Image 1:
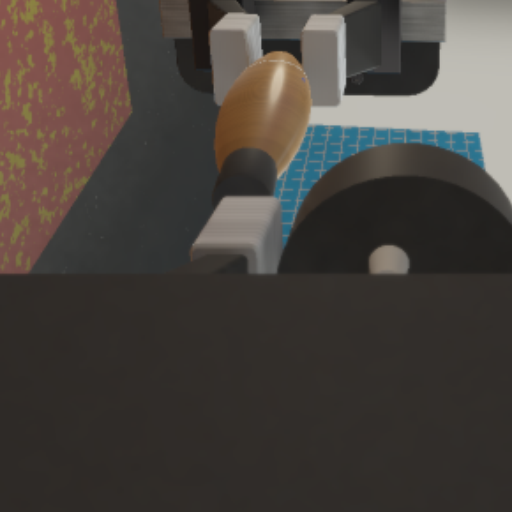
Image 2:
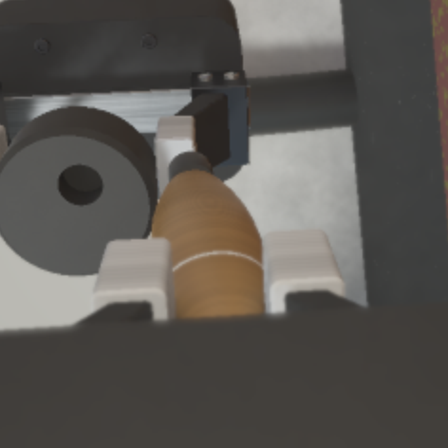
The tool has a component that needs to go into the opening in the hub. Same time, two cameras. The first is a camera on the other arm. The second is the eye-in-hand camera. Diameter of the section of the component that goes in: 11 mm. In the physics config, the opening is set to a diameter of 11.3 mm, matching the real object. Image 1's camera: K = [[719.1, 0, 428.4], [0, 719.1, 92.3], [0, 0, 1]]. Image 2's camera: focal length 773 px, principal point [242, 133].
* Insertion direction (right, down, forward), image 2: [-0.05, -0.36, 0.93]
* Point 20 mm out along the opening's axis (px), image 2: [67, 222]
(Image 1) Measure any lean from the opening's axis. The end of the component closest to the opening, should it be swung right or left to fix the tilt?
It should be swung left.
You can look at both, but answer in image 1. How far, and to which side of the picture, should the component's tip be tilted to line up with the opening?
6.8° to the left
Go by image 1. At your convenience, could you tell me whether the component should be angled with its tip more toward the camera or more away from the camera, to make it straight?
Toward
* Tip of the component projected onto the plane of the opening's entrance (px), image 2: [189, 169]
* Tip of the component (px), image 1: [242, 200]
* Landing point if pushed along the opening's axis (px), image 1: [240, 203]
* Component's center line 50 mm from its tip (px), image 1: [268, 100]
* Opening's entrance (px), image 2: [80, 185]
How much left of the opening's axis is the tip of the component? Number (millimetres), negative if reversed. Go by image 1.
26.9
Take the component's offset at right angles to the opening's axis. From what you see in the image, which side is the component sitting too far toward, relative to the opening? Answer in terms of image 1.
The left
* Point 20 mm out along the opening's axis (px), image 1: [395, 176]
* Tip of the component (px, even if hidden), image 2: [189, 171]
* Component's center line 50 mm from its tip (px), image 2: [208, 255]
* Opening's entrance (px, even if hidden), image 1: [392, 217]
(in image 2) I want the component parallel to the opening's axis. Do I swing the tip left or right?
Right
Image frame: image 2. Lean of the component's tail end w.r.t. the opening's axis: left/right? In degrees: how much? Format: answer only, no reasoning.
Right, 3.7 deg
